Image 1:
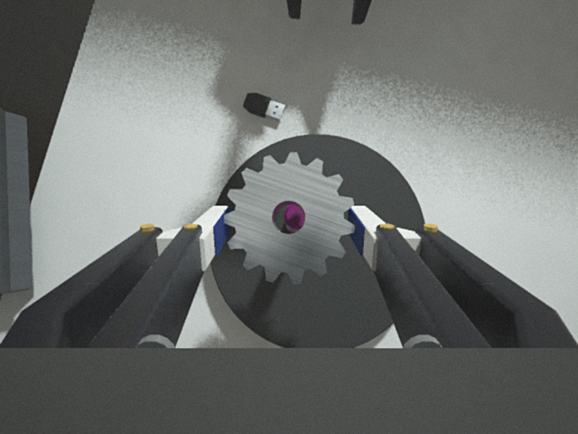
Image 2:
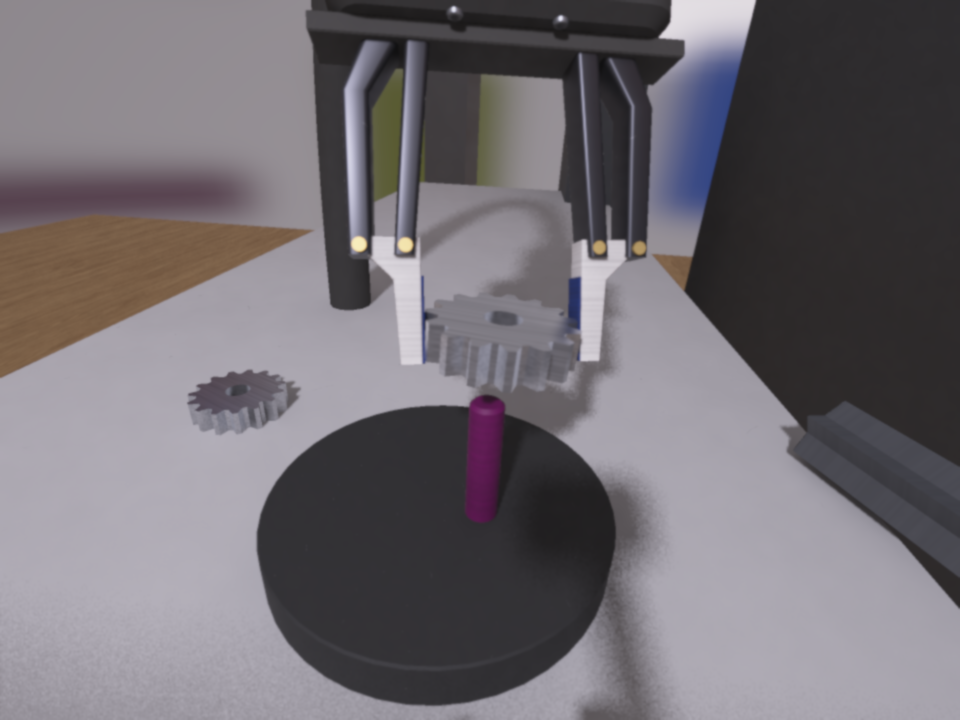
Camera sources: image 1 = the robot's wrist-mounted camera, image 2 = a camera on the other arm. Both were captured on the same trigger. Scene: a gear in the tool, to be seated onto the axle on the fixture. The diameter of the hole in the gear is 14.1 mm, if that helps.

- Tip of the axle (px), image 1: [297, 216]
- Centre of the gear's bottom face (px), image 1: [290, 219]
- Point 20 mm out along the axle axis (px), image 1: [298, 212]
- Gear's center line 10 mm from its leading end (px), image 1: [289, 218]
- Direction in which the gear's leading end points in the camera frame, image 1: [0.05, 0.08, 1.00]
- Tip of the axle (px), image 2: [487, 401]
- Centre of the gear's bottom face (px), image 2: [498, 354]
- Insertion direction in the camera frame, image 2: [-0.05, 0.89, 0.45]
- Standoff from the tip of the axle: 18.3 mm
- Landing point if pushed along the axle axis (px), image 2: [495, 397]
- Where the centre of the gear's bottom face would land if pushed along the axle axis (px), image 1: [290, 222]

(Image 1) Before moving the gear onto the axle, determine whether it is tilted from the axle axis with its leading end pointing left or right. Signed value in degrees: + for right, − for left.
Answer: 3

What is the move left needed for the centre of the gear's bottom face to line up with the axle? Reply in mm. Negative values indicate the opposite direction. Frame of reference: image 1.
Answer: -3.7

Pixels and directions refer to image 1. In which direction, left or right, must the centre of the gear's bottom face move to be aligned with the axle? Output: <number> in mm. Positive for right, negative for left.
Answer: 3.7

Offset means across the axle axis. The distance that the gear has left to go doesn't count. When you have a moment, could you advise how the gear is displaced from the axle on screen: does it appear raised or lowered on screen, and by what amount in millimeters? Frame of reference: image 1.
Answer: Lowered, 3.3 mm

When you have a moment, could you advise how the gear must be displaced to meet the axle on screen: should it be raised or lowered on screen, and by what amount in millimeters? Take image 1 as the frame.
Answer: Raised, 3.3 mm
